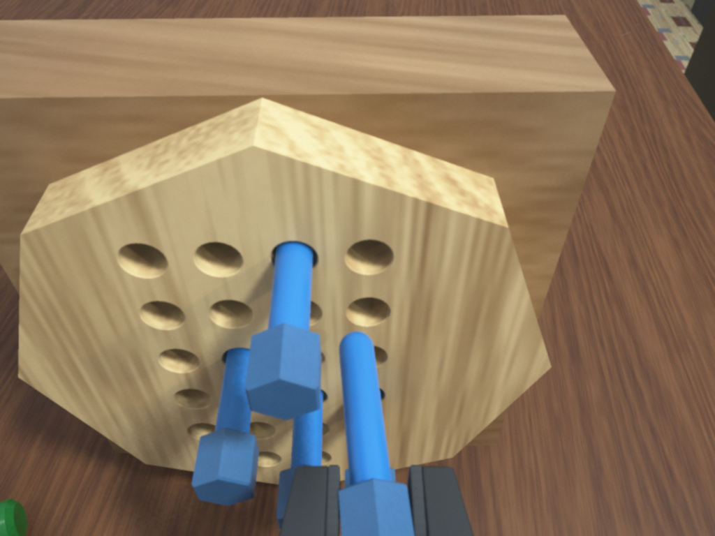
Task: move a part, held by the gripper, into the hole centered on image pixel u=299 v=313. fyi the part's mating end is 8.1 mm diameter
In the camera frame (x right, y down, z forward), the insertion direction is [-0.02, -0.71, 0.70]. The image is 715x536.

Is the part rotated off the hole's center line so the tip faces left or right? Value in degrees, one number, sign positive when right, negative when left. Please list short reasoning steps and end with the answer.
Tip at [354, 335]
30 mm back along its center line: [367, 454]
If it were straight, that would be at [357, 454]
The difference has a component of 10.0 px right
At about 5.03 px/mm, that's 10.0 / 5.03 = 2.0 mm
Its rear end leans asin(2.0 / 30) = 4° that way, so its tip points left
Answer: -4

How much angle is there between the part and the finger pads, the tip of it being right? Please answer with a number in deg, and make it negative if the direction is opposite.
-5
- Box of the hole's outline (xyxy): [278, 299, 321, 326]
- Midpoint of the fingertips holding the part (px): [374, 473]
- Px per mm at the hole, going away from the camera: 2.7
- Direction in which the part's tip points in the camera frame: [-0.09, -0.71, 0.70]
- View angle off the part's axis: 52°
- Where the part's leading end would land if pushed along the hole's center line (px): [354, 314]
